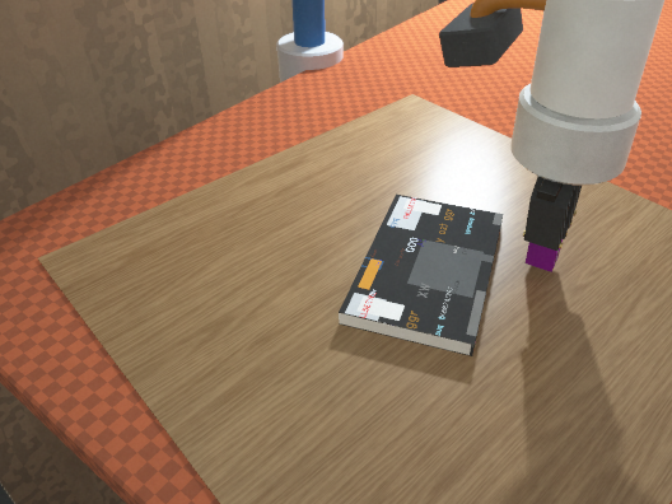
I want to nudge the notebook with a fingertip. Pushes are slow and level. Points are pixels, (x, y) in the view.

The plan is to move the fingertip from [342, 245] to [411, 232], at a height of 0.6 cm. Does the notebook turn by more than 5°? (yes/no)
yes
